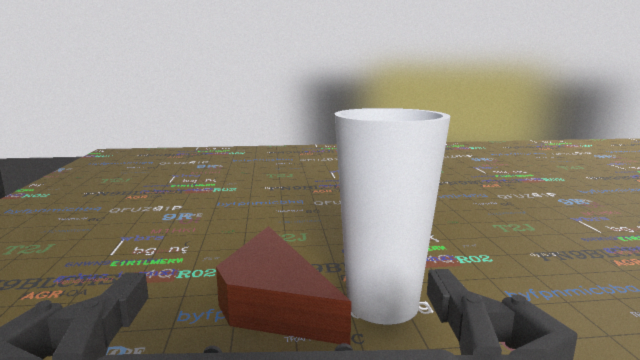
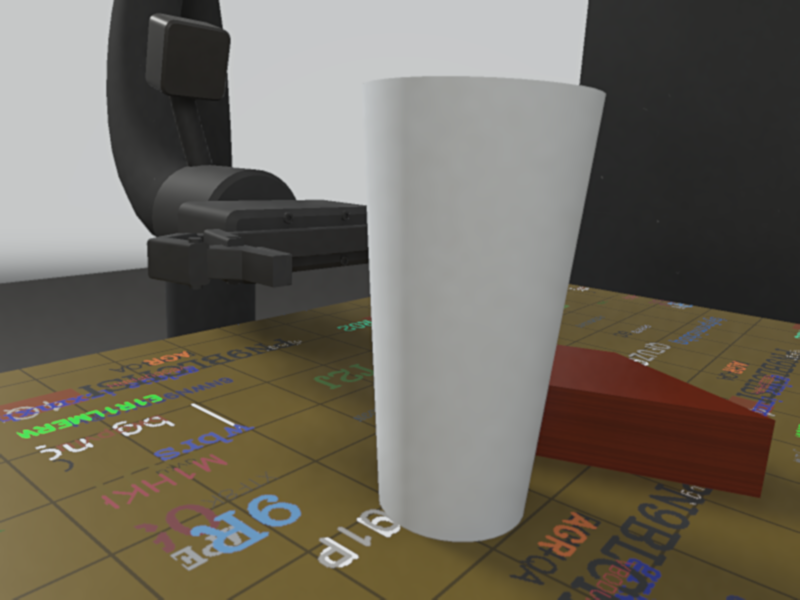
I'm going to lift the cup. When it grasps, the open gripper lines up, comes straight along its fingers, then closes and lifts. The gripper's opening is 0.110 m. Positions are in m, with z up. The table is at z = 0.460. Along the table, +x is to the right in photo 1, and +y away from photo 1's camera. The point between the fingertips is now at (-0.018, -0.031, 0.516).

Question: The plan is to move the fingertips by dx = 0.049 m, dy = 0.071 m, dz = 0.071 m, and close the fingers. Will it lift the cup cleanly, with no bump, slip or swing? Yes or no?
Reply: No

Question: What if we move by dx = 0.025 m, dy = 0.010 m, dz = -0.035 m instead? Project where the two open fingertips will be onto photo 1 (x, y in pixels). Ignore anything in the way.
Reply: (221, 345) and (471, 341)

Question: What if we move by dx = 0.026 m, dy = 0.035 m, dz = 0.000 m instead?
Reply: (231, 247) and (463, 245)
